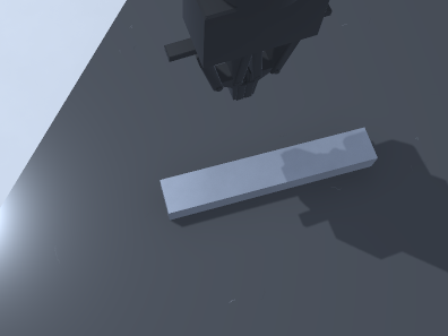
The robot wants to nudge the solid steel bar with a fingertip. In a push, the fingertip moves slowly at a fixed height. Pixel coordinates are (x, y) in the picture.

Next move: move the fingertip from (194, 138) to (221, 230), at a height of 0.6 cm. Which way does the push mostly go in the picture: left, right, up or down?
down

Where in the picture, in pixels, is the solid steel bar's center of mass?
(268, 172)

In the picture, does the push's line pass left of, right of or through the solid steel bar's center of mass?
Left of it

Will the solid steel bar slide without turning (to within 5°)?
No.
